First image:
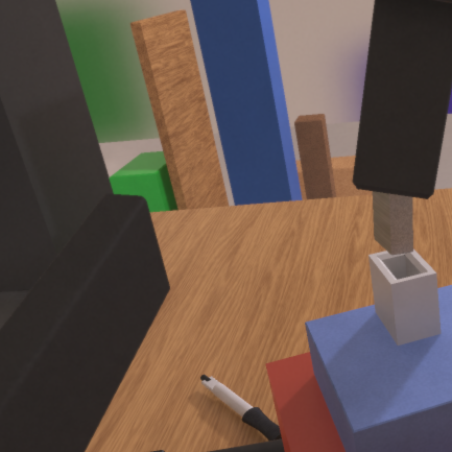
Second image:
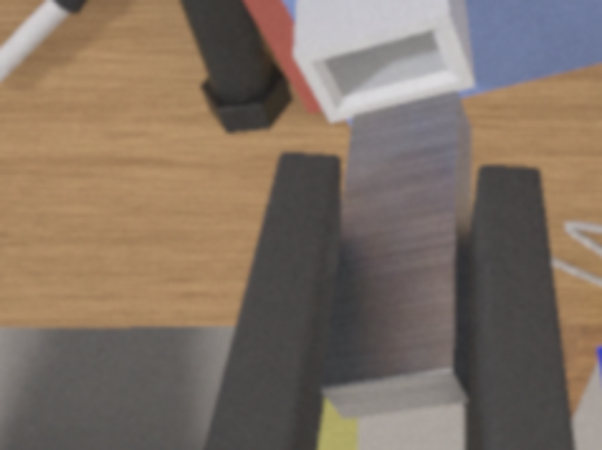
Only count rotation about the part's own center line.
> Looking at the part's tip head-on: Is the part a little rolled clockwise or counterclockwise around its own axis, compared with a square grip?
Clockwise

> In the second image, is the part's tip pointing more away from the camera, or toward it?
Away

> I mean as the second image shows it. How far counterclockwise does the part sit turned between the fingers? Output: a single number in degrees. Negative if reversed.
21.7

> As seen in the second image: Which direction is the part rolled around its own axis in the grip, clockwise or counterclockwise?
Counterclockwise
